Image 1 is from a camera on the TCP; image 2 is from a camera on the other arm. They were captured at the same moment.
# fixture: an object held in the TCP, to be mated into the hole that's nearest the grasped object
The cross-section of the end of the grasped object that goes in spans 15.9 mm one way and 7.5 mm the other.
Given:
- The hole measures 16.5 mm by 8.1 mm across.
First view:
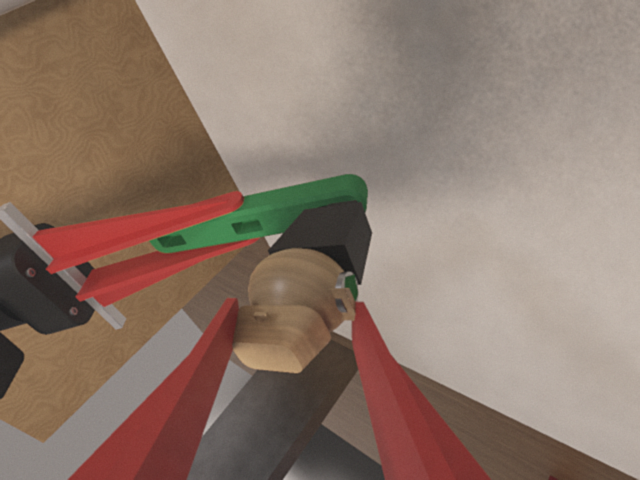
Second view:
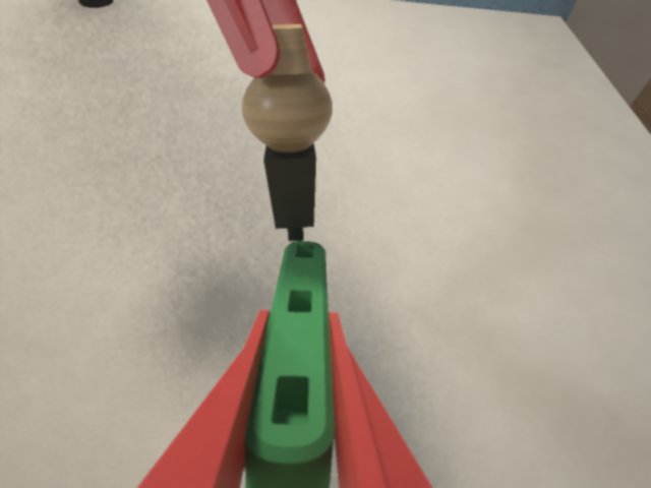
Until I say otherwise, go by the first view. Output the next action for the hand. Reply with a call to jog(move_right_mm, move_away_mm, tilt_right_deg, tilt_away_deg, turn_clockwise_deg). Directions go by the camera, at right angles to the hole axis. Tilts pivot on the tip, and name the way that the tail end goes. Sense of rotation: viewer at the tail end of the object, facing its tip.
jog(-4.9, 7.2, 12, -1, 3)
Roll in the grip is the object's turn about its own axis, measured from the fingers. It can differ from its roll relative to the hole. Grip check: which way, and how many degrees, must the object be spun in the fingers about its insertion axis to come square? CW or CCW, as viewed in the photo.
CW 25.4°
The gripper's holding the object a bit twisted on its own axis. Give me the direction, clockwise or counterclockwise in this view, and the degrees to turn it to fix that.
Clockwise, 25.4°
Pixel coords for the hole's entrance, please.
[333, 210]
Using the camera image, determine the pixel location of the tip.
[344, 208]
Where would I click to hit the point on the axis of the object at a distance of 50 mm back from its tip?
[306, 280]
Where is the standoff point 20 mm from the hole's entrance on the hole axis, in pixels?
[329, 236]
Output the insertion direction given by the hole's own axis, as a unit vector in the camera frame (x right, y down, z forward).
[0.14, -0.66, 0.74]
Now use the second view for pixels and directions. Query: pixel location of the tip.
[295, 233]
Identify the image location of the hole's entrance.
[304, 251]
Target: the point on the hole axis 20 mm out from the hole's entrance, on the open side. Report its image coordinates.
[306, 208]
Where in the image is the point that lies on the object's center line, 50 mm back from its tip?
[288, 125]
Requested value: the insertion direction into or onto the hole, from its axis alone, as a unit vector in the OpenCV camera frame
[-0.05, 0.94, 0.34]
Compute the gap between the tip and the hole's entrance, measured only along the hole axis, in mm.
6.0 mm
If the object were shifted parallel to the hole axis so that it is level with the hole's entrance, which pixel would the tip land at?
[295, 245]
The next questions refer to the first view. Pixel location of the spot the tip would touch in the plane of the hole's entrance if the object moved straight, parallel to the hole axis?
[345, 200]
